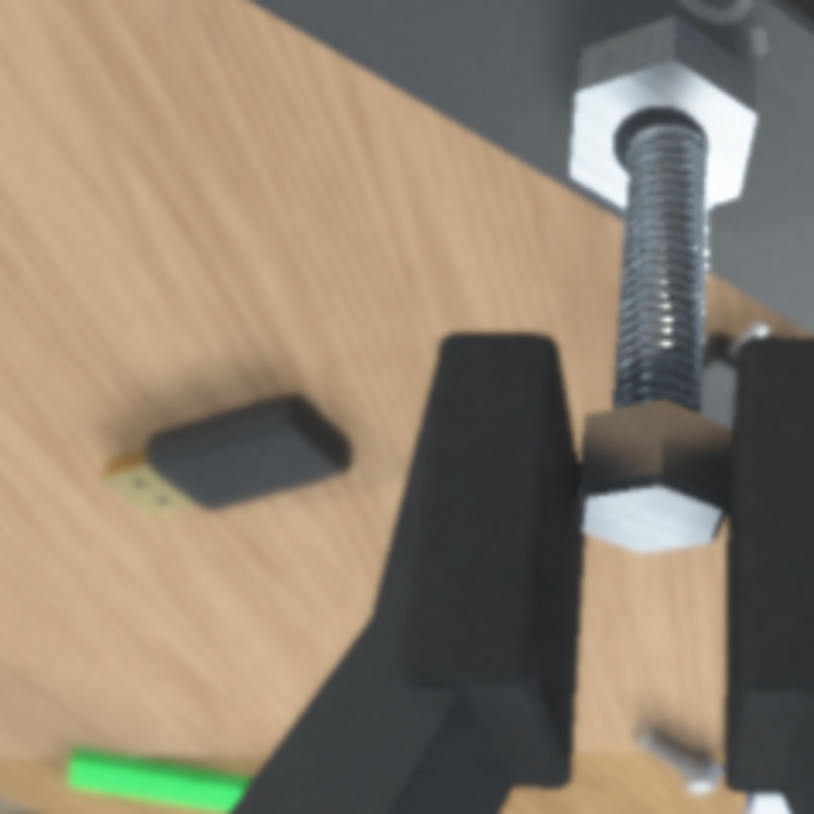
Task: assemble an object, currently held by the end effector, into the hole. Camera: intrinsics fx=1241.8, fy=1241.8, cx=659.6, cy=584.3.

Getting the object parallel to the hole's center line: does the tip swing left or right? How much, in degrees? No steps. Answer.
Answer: Left, 0.4°
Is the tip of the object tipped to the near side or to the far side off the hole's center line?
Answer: Near side
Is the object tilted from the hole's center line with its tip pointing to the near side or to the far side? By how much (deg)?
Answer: Near side, 7.5°
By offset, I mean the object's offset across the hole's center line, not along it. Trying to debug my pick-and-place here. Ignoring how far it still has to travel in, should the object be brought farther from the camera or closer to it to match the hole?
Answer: Farther
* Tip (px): [669, 152]
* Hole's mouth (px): [660, 146]
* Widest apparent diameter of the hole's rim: 98 px
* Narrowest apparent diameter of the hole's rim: 80 px
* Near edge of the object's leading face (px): [671, 122]
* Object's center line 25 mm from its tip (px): [653, 457]
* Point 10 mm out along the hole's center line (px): [655, 242]
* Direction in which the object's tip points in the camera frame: [0.04, -0.92, 0.40]
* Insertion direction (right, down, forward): [0.03, -0.86, 0.51]
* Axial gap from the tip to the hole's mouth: 3.2 mm
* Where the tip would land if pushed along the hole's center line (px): [670, 122]
